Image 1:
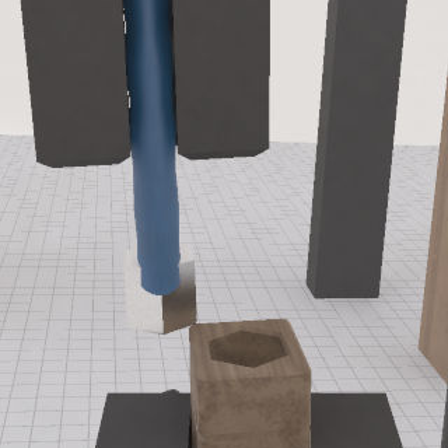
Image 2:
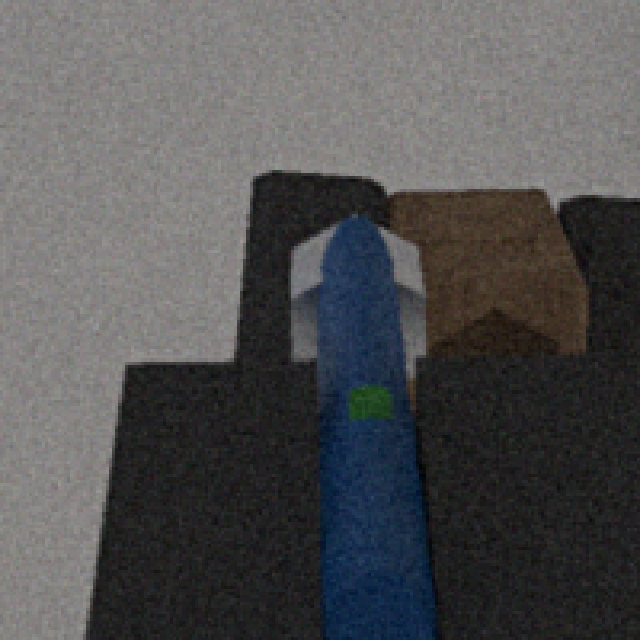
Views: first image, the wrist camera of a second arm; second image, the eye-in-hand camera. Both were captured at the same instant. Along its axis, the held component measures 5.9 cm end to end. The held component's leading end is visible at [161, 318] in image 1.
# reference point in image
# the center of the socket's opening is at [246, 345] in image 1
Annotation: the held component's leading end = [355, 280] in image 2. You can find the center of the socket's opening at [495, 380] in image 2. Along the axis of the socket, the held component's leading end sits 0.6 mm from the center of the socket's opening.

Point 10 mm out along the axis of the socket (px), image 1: [246, 283]
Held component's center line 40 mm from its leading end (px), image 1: [149, 72]
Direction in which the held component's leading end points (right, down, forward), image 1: [0.03, 0.98, 0.20]
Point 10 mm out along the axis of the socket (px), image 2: [509, 435]
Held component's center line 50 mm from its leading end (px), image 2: [376, 614]
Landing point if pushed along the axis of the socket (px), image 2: [354, 277]
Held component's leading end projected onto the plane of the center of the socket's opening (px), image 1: [162, 322]

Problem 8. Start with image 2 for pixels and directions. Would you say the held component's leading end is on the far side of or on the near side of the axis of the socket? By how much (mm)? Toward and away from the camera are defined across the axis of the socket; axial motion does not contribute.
Near side, 12 mm

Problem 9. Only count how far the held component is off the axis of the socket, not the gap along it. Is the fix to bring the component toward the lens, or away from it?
Away from the lens, 12 mm.

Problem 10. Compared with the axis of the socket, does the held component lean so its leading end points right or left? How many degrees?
Right, 1.2°
